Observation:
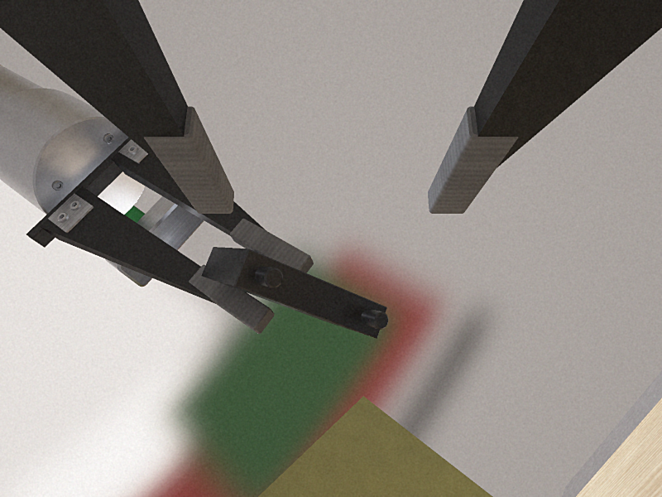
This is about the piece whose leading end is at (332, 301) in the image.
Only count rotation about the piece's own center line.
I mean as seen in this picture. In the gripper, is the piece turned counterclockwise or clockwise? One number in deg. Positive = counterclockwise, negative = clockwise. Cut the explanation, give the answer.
19
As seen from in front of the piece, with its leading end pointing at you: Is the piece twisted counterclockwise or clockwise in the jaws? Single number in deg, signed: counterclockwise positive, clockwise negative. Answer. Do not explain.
19
